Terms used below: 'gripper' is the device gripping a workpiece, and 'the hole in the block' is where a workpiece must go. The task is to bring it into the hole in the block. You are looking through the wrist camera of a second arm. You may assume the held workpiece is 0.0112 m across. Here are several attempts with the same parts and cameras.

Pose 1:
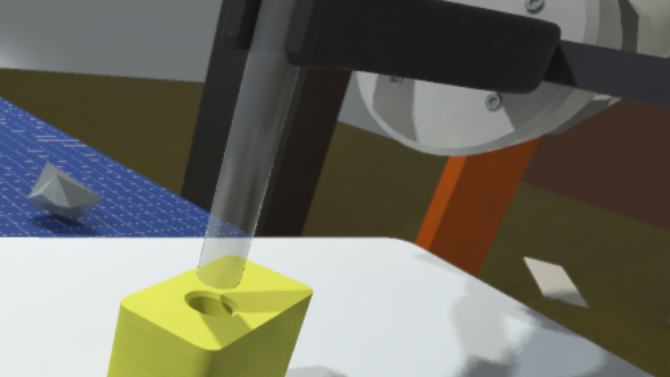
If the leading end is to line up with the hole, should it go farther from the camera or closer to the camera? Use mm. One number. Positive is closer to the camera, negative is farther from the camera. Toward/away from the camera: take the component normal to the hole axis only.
0.0
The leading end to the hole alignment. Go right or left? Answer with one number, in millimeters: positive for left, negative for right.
0.0

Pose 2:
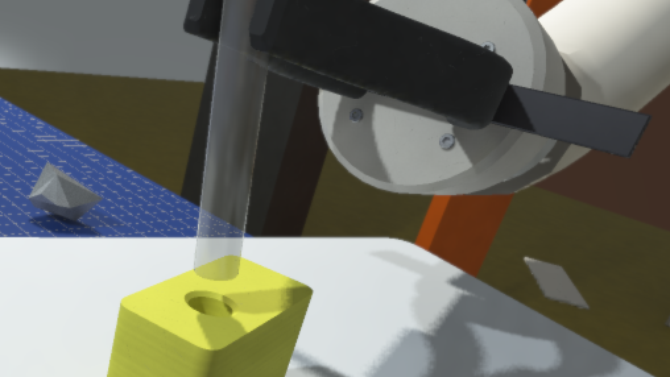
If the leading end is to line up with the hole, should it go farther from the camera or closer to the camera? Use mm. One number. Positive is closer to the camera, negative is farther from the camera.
-1.6
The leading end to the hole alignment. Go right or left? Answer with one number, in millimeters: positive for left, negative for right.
-0.9

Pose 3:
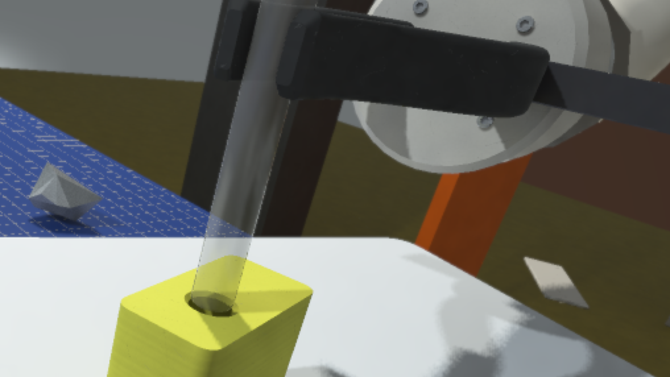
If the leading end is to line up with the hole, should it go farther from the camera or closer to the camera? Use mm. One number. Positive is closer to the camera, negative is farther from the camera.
0.1
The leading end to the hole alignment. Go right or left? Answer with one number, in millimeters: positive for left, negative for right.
-0.1

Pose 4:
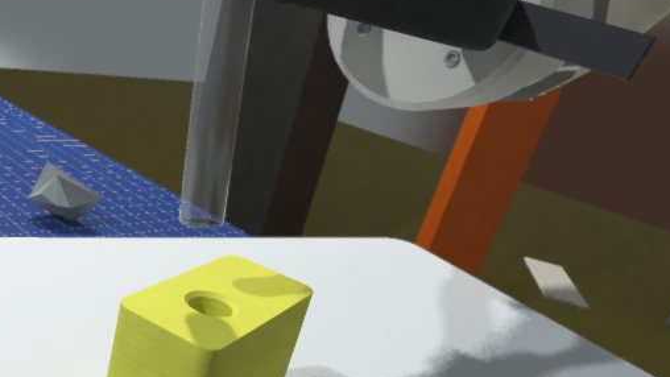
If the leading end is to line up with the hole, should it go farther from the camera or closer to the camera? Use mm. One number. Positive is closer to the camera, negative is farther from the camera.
4.3
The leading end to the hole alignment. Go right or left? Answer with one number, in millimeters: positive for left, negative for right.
-7.4

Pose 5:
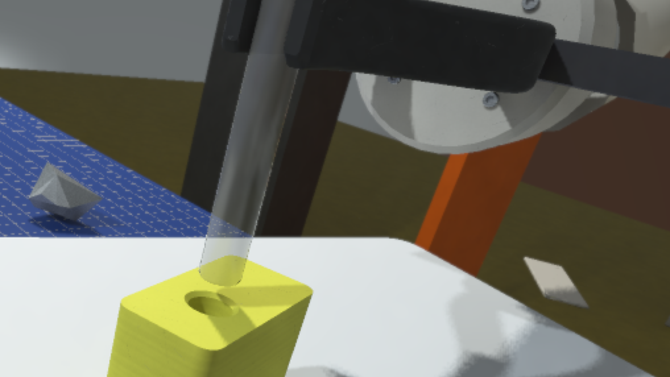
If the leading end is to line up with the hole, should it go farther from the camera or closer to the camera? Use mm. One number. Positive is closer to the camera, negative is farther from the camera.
3.7
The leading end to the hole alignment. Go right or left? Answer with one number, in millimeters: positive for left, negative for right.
0.2

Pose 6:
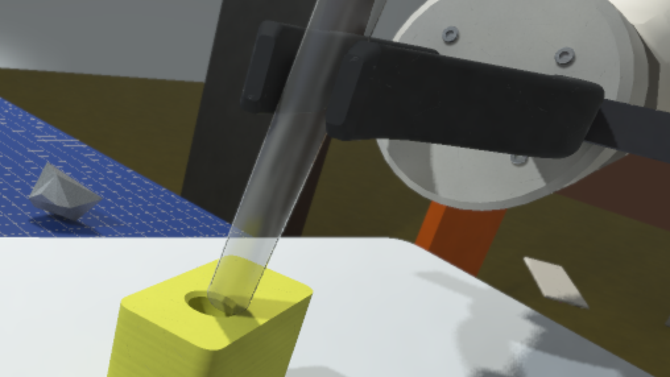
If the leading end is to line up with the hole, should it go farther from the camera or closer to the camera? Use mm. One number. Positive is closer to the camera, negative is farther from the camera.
1.1
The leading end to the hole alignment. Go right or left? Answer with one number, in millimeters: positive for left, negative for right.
3.6

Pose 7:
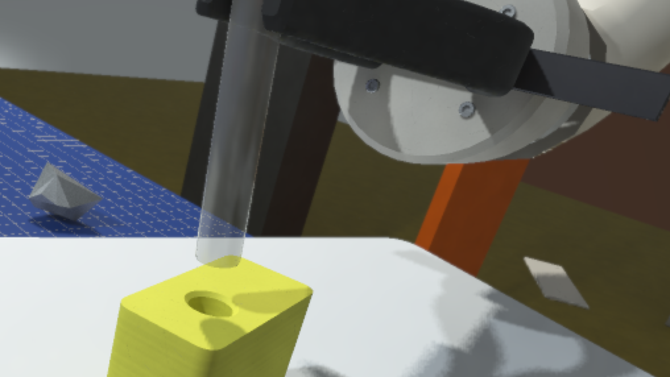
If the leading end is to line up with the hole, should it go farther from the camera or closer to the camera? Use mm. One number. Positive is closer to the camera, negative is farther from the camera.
-2.0
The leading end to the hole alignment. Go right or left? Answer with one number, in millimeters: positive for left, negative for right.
-1.3

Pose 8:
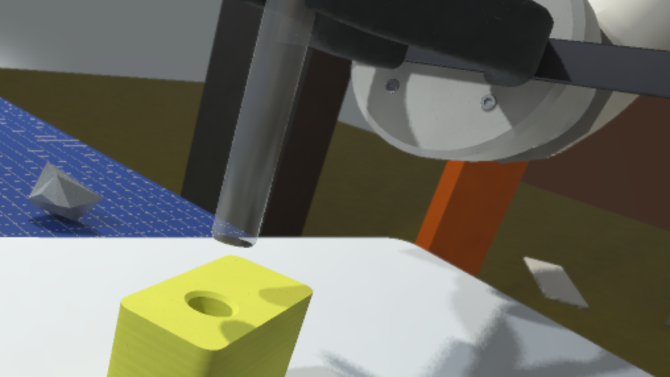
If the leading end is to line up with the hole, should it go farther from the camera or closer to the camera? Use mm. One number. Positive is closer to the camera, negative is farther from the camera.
2.7
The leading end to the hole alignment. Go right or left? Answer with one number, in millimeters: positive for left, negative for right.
1.2
